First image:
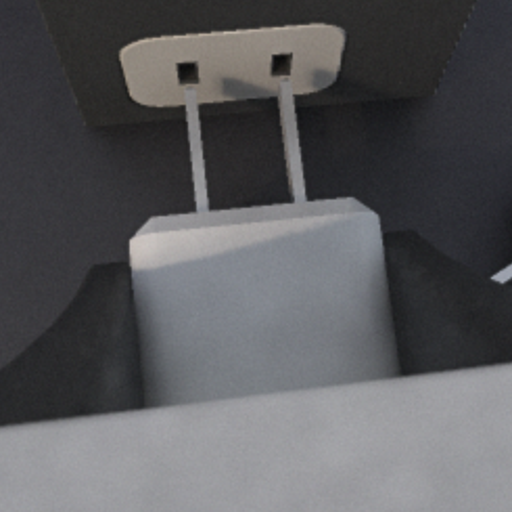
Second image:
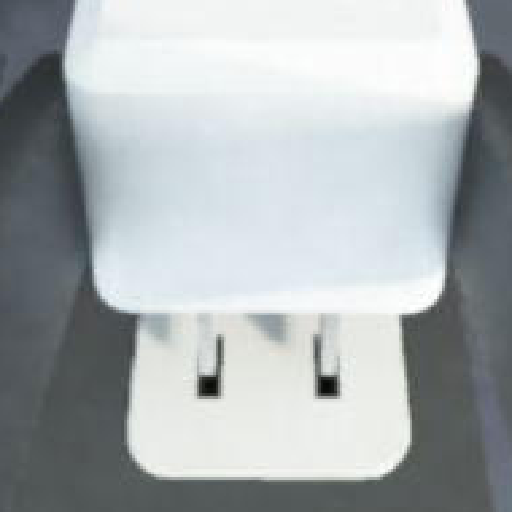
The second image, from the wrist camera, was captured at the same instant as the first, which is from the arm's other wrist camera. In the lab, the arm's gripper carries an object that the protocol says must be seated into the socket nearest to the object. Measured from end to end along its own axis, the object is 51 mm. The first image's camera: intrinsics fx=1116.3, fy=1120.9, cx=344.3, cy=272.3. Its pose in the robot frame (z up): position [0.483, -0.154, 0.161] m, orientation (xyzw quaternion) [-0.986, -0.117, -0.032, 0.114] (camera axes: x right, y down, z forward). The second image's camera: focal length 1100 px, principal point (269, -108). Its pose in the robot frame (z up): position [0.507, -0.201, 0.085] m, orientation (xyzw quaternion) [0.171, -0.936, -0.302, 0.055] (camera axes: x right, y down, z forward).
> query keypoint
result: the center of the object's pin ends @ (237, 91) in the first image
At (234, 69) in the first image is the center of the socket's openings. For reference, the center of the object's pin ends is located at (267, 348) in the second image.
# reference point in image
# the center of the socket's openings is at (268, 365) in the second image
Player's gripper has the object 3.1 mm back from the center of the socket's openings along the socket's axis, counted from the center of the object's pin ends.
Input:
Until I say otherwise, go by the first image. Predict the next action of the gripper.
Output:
It's lined up and straight, so guide it straight in.
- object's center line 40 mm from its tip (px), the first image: (271, 384)
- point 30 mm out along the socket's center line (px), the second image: (268, 185)
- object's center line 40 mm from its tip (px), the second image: (269, 85)
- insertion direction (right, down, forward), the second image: [0.00, 0.81, 0.58]
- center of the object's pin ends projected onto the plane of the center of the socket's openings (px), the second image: (267, 364)
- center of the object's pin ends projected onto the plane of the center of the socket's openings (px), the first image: (235, 69)

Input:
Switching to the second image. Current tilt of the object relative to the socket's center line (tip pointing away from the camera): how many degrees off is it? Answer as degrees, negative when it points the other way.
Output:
0
